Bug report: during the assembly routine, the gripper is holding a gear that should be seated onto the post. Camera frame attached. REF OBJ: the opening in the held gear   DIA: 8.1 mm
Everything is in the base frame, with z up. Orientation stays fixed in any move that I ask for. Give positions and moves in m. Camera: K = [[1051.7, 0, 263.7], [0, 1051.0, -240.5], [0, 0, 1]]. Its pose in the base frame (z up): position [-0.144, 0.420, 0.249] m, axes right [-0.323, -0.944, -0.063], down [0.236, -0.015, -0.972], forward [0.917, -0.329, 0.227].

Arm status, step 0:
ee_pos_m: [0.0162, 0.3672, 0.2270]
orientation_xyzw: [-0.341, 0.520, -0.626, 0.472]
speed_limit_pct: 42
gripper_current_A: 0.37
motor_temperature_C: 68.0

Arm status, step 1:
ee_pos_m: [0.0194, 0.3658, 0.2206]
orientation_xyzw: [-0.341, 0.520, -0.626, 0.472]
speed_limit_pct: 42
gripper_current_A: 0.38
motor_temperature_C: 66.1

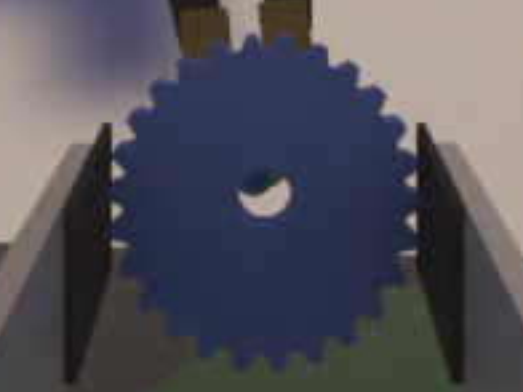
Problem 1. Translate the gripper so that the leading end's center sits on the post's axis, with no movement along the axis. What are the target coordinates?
[0.0202, 0.3677, 0.2221]

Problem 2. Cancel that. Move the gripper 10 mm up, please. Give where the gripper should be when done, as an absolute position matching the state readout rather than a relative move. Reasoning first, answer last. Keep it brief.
Now at [0.0194, 0.3658, 0.2206]
Move by [0.0000, 0.0000, 0.0100]
x: 0.0194 + 0.0000 = 0.0194
y: 0.3658 + 0.0000 = 0.3658
z: 0.2206 + 0.0100 = 0.2306
Answer: [0.0194, 0.3658, 0.2306]
